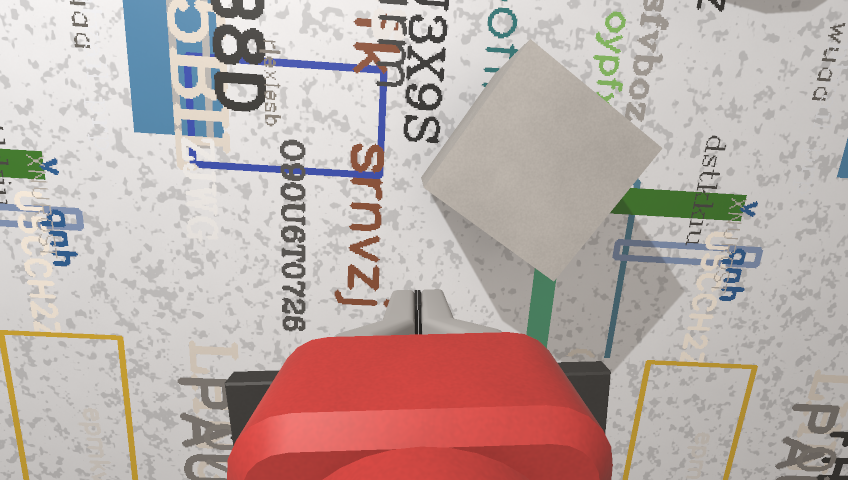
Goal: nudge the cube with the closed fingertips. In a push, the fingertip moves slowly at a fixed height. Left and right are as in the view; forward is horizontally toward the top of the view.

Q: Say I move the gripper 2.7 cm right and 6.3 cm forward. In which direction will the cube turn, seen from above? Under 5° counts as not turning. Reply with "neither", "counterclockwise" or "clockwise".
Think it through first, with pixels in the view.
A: The push goes from (418, 316) to (490, 156).
In the view, it goes mostly up.
The center of mass is at (520, 165). Projected to the push's height, it's at (531, 166).
The push's line passes left of the center of mass.
Pushing up, left of the center of mass, turns it clockwise.
Answer: clockwise

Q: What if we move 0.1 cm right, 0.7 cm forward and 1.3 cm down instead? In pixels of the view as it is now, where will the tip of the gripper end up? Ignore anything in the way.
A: (420, 289)

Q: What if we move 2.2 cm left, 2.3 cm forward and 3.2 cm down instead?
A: (371, 242)
